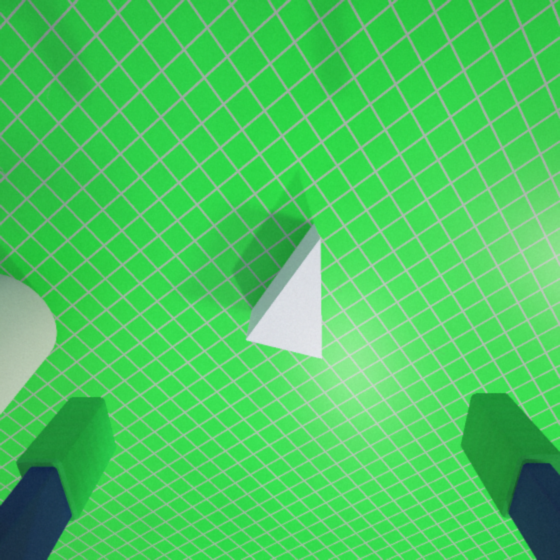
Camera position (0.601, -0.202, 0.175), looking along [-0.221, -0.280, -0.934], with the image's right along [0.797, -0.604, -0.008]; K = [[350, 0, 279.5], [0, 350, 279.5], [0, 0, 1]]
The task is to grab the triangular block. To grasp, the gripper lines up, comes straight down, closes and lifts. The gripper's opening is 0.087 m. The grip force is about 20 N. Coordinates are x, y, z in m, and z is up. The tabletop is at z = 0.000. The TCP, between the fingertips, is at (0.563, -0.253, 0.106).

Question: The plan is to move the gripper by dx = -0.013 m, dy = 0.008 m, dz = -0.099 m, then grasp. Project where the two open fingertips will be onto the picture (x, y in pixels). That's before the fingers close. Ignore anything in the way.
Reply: (171, 282) and (341, 280)

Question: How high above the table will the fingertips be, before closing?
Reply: 0.007 m

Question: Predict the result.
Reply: It's held firmly, and lifts cleanly.
